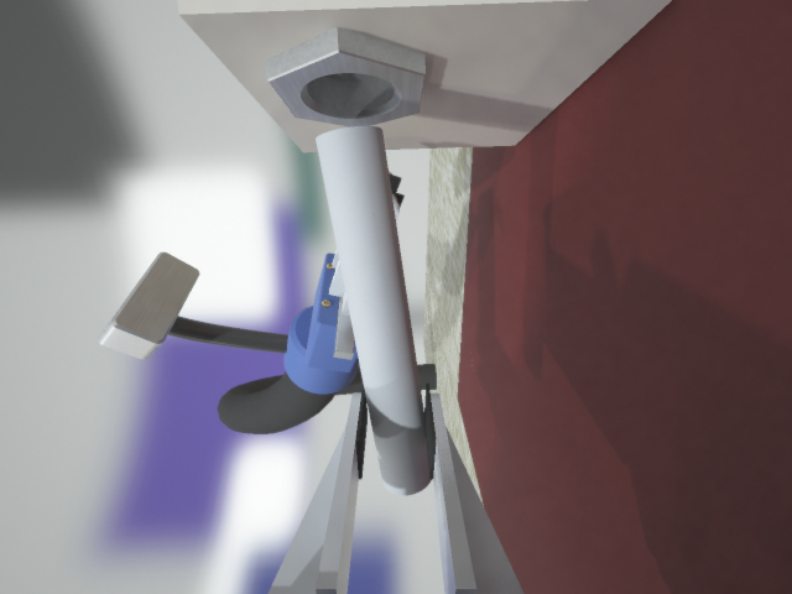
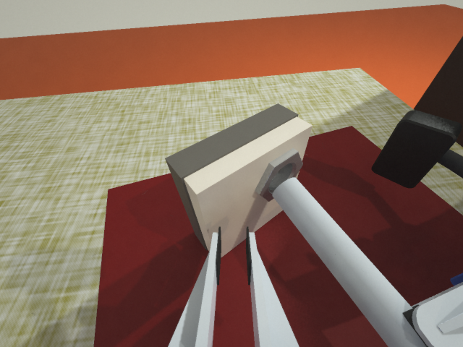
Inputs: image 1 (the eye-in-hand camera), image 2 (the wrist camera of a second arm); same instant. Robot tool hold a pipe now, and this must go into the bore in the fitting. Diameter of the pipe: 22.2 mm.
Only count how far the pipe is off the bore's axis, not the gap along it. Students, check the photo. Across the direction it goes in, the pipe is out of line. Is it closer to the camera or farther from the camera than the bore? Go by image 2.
Closer
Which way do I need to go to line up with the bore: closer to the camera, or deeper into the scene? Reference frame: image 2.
Deeper into the scene.
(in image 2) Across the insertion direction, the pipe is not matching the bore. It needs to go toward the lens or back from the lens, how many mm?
Back from the lens, 5.8 mm.
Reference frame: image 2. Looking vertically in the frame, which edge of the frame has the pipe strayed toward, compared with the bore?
The bottom edge
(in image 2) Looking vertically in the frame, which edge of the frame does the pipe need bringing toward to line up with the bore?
The top edge
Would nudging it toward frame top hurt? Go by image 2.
No
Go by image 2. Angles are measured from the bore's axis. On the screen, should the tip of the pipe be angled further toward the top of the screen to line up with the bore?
No
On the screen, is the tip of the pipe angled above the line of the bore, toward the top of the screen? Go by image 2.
Yes
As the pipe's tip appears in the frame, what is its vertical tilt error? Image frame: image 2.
Tip tilted up
